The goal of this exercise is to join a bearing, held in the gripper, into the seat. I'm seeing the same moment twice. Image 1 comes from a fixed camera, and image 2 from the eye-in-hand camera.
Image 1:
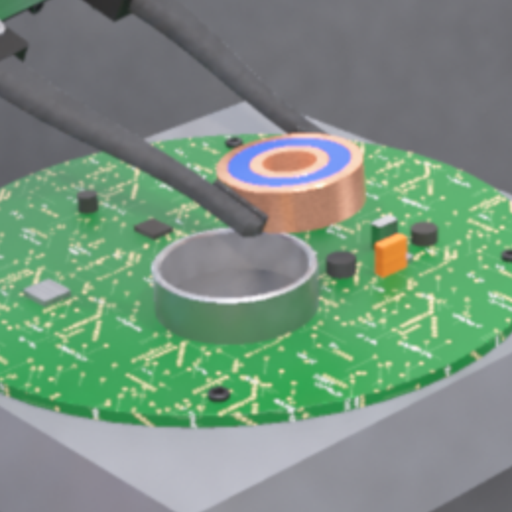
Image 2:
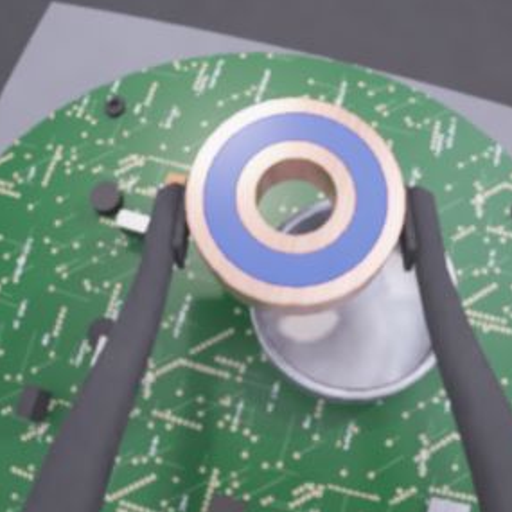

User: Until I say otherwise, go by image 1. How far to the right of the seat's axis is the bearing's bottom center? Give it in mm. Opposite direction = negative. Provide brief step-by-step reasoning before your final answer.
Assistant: Bottom at [293, 202], seat at [234, 262]
Gap along the axis ≈ 13.0 mm
Pushed straight in, it lands at [295, 252]
Its miss has a component of 61.6 px to the right
Scale that way ≈ 4.23 px/mm
Offset = 61.6 / 4.23 = 14.6 mm
Answer: 14.6
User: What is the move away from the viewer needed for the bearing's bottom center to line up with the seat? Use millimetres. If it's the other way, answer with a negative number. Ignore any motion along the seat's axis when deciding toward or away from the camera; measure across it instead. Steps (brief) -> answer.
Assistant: Image 1: bottom at [293, 202], seat at [234, 262]
Image 2: bottom at [294, 216], seat at [355, 292]
Let g be the gap along the axis, d the offset away from image 1's camera, and s the offset to the right in image 1
s ≈ 14.6 mm
In image 1 it looks 13.3 mm out along the axis: 0.9 g + 0.44 d - 0.01 s = 13.3
In image 2 it looks 8.7 mm out along the axis: 0.27 g - 0.78 d + 0.56 s = 8.7
Solving: g = 13.1 mm, d = 3.8 mm
Answer: -3.8
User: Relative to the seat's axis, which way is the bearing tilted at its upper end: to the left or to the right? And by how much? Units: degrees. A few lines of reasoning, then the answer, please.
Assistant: Bottom at [293, 202]
10 mm back along its center line: [289, 163]
If it were straight, that would be at [292, 163]
The difference has a component of 2.5 px to the left
At about 4.3 px/mm, that's 2.5 / 4.3 = 0.6 mm
Its upper end leans asin(0.6 / 10) = 3° that way, so its bottom points to the right
Answer: 3° left
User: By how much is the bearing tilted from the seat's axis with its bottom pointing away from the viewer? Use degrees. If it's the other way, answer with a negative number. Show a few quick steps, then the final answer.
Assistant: If it were straight, the bearing would be seen about 65° from end-on
It's seen about 67° from end-on
Its upper end leans 67 - 65 = 2° away from the viewer, so its bottom points toward the viewer
Answer: -2
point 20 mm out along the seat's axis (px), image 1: [230, 184]
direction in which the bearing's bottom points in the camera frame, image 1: [0.10, 0.90, 0.42]
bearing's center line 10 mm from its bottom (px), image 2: [295, 196]
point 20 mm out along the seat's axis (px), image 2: [367, 259]
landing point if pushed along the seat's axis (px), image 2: [294, 241]
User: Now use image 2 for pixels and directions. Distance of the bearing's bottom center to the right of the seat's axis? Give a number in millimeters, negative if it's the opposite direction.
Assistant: -12.8
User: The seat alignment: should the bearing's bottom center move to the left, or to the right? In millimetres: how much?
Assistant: 12.8 mm right
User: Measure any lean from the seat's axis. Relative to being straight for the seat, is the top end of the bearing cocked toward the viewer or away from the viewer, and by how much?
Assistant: Toward the viewer, 3°
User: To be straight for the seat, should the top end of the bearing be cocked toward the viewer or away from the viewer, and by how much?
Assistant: Away from the viewer, 3°
